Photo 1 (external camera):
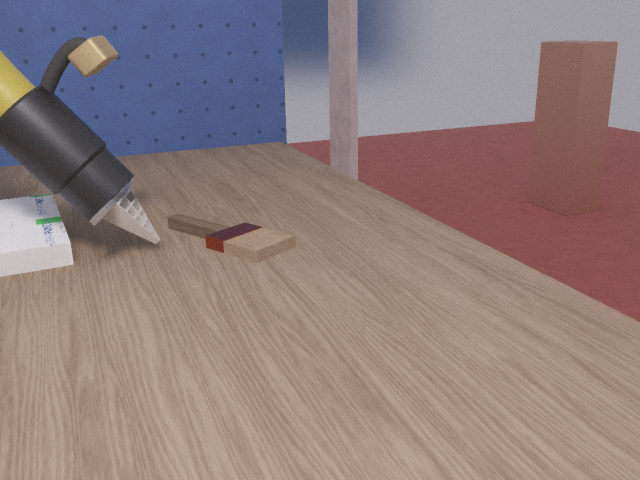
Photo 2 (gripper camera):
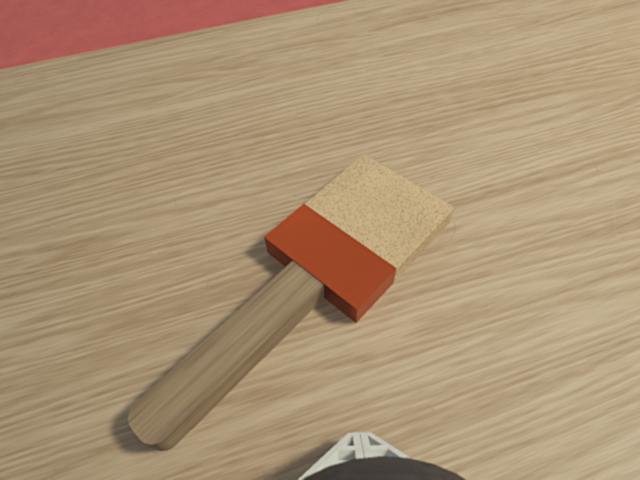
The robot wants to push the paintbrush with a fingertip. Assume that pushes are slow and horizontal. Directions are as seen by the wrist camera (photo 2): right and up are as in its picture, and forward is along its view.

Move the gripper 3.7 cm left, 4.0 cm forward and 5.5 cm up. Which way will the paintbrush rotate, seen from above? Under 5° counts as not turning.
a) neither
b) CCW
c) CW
c

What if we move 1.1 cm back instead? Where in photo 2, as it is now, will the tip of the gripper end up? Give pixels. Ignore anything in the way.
(362, 453)

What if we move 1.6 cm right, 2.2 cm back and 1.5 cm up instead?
(421, 420)

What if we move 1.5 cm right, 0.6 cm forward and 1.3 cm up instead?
(399, 394)
